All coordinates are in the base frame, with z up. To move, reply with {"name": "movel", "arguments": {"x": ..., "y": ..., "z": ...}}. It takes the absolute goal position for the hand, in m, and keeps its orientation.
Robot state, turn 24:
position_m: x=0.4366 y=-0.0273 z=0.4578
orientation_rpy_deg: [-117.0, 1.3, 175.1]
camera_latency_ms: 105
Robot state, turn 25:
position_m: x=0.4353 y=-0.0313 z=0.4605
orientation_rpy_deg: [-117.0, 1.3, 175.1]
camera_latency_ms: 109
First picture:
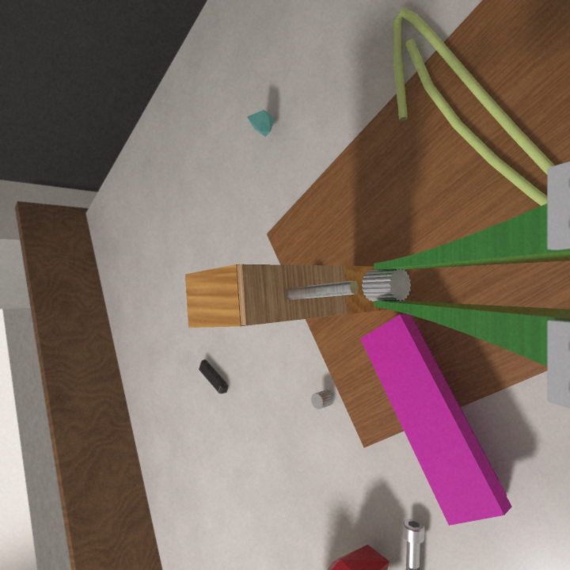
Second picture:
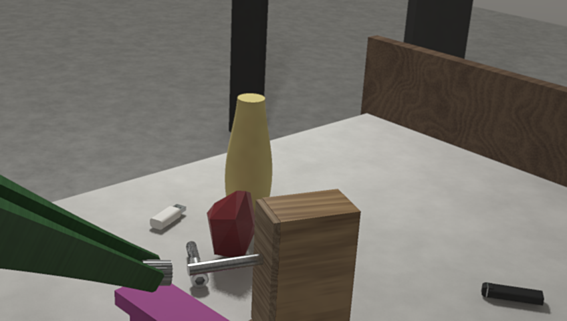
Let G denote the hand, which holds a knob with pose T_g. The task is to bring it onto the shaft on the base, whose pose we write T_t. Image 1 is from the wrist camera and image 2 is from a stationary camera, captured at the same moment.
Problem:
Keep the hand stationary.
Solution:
{"name": "movel", "arguments": {"x": 0.4353, "y": -0.0313, "z": 0.4605}}
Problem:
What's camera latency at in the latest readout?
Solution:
109 ms
